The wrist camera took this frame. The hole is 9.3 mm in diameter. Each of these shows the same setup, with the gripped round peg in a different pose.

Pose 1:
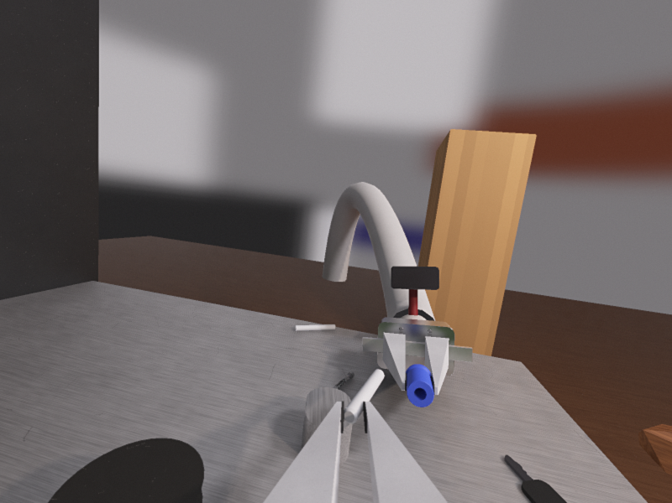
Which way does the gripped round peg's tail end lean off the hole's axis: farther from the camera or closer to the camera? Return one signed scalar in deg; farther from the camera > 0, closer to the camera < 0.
1
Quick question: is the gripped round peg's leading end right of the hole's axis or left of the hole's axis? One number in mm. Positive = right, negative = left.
-32.2
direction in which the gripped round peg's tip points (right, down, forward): [0.38, 0.05, 0.92]

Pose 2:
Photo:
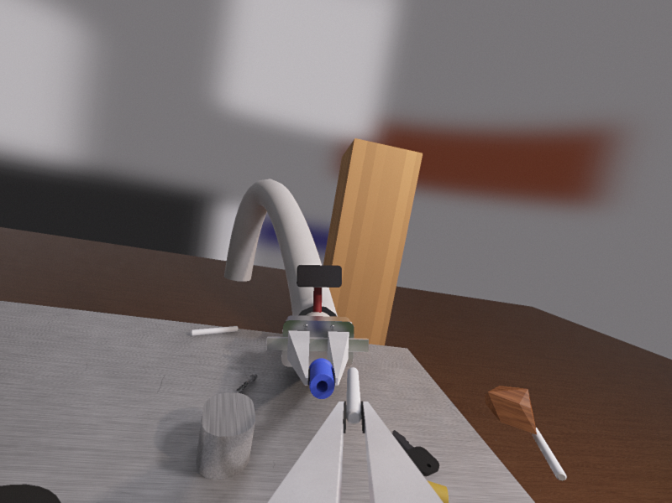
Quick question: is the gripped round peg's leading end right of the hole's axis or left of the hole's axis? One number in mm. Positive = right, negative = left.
26.6
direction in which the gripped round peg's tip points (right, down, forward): [0.05, 0.06, 1.00]

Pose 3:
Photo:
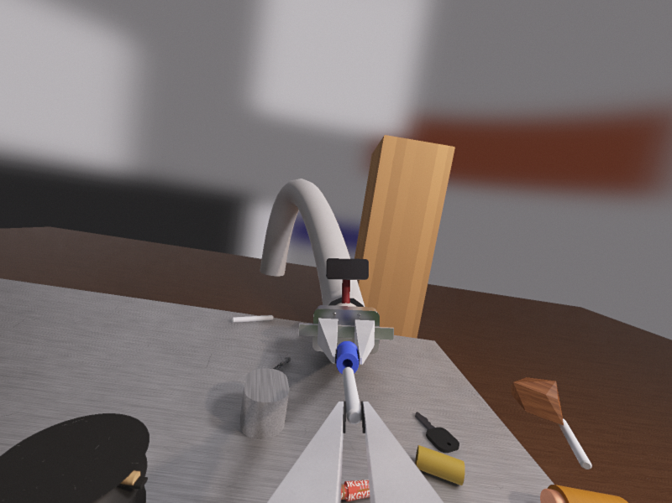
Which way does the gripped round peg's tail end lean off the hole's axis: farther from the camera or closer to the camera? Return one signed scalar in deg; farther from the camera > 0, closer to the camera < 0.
0
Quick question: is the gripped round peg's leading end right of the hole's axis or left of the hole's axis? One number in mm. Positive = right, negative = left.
0.0
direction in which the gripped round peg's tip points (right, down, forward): [-0.01, 0.06, 1.00]

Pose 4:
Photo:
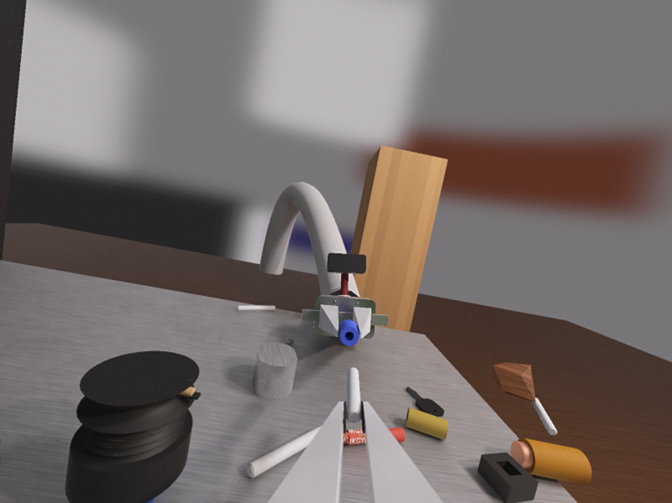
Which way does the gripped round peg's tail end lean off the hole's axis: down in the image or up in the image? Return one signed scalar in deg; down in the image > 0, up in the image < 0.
2
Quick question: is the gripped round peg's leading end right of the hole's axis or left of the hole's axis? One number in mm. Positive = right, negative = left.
-0.5
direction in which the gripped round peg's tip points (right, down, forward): [0.05, 0.06, 1.00]

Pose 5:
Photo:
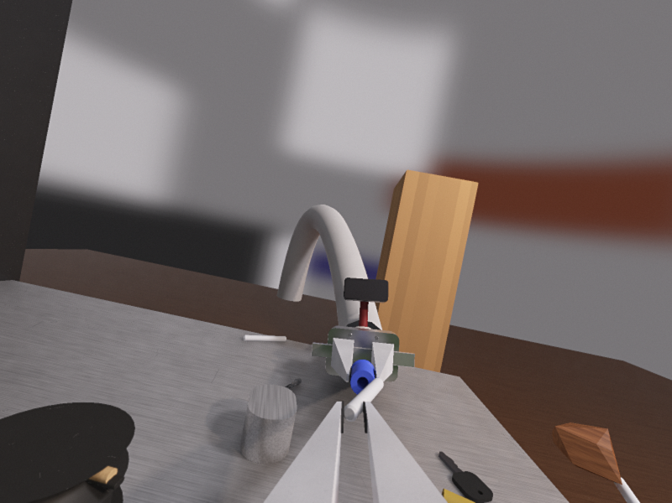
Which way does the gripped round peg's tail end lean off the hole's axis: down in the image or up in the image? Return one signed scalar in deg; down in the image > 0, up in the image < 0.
0
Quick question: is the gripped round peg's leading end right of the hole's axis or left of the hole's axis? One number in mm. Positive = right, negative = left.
12.4
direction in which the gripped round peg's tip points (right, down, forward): [0.37, 0.17, 0.91]

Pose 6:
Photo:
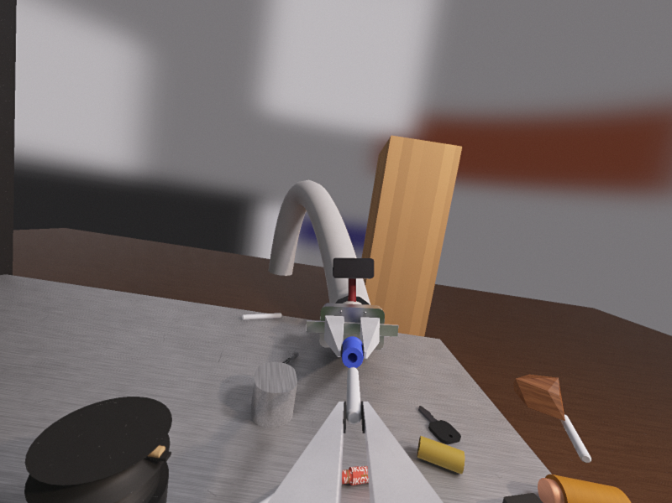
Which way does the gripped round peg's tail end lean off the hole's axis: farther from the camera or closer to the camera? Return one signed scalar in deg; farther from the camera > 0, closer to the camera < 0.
0
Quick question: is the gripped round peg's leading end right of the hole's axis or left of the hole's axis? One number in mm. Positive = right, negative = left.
0.0
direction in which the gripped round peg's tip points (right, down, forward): [0.05, 0.06, 1.00]

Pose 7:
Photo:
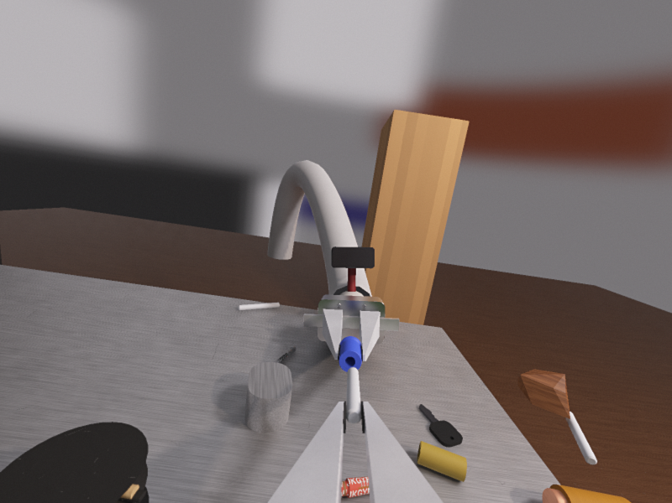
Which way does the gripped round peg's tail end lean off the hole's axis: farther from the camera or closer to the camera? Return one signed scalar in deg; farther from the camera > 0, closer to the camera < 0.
-5
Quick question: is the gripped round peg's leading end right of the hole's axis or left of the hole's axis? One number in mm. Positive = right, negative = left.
2.2
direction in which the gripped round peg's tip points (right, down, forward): [0.05, 0.06, 1.00]

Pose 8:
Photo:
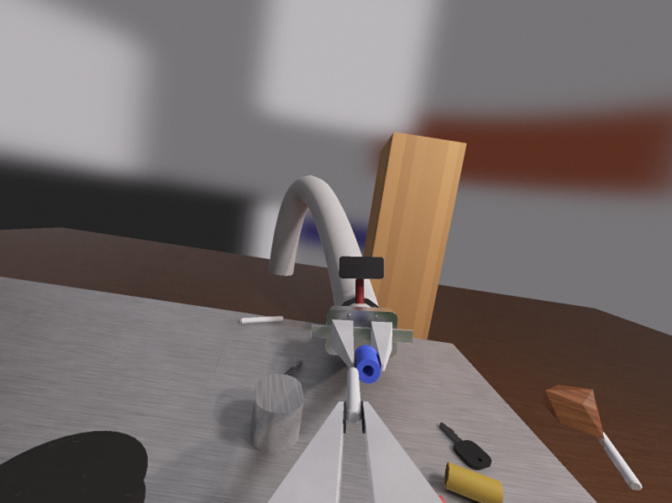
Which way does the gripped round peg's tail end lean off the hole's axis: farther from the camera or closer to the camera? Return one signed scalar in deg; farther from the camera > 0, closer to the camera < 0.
0
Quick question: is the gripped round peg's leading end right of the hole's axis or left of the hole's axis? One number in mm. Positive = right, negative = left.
-12.6
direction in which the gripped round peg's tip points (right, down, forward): [0.05, 0.06, 1.00]
